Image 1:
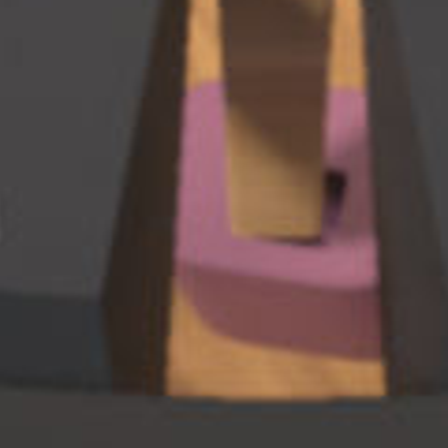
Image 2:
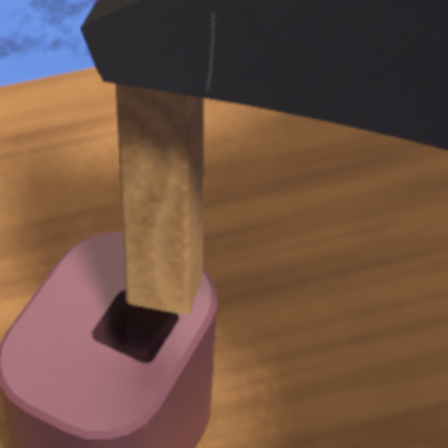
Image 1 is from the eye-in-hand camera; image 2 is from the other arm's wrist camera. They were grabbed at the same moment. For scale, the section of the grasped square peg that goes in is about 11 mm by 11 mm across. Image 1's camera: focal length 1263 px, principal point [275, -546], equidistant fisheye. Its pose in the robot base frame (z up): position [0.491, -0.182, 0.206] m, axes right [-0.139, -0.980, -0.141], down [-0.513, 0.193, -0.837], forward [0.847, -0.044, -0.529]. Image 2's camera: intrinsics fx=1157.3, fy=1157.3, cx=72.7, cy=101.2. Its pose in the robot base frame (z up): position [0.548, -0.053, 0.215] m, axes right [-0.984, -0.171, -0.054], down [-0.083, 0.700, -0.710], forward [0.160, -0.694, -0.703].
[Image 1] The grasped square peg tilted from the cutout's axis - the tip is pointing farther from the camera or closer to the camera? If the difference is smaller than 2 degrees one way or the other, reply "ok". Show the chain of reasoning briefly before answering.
Tip at [275, 199]
30 mm back along its center line: [275, 77]
If it were straight, that would be at [236, 91]
The difference has a component of 3.2 px farther from the camera
At about 7.77 px/mm, that's 3.2 / 7.77 = 0.4 mm
Its back end leans asin(0.4 / 30) = 1° that way, so its tip points closer to the camera
Final answer: ok
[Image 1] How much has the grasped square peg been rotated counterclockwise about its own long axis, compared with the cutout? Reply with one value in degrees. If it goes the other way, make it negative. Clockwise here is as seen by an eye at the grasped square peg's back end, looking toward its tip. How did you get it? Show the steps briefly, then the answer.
Across its tip, its midline runs from [231, 199] to [319, 199]
Matched to the cutout, that would run from [233, 190] to [318, 207]
So it's rolled about 13° counterclockwise
Final answer: +13
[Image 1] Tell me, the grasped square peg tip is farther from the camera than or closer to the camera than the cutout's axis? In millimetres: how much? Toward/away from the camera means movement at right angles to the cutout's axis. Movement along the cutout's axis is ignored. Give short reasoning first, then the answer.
Image 1: tip at [275, 199], cutout at [297, 204]
Image 2: tip at [165, 287], cutout at [135, 325]
Let g be the gap along the axis, d the offset away from image 1's camera, and s the offset to the right in image 1
s ≈ -2.5 mm
In image 1 it looks 1.4 mm out along the axis: 0.42 g + 0.91 d + 0.01 s = 1.4
In image 2 it looks 6.3 mm out along the axis: 0.56 g + 0.01 d + 0.83 s = 6.3
Solving: g = 15.1 mm, d = -5.4 mm
Final answer: 5.4 mm closer
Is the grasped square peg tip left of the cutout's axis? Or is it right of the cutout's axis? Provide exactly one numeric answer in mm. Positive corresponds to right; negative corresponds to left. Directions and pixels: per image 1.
-2.5
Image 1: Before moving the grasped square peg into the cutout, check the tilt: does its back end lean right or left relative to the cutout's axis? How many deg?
9 degrees right
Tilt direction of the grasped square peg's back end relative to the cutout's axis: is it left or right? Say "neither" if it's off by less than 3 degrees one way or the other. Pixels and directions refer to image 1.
Right
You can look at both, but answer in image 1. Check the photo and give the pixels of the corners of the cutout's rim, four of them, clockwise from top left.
[263, 159], [351, 171], [332, 250], [242, 236]
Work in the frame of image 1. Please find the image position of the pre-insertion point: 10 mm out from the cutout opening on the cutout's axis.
[287, 175]
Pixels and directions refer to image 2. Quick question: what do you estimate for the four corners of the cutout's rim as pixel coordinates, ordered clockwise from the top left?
[122, 287], [182, 314], [149, 366], [87, 337]
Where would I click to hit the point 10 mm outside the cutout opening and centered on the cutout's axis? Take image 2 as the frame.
[134, 292]
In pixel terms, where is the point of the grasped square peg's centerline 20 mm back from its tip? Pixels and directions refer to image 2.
[163, 197]
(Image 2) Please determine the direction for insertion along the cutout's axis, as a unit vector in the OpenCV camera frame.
[0.05, 0.71, 0.70]
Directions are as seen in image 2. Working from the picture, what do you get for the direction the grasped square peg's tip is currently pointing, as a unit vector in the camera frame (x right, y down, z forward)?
[0.06, 0.81, 0.59]
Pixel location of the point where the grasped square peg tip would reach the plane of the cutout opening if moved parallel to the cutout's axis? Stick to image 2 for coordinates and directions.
[165, 337]
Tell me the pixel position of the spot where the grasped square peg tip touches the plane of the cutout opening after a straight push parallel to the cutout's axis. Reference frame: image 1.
[291, 241]
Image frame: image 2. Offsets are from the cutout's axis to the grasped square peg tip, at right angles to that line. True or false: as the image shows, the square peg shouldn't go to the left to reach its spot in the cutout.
False
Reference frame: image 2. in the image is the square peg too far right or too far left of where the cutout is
too far right
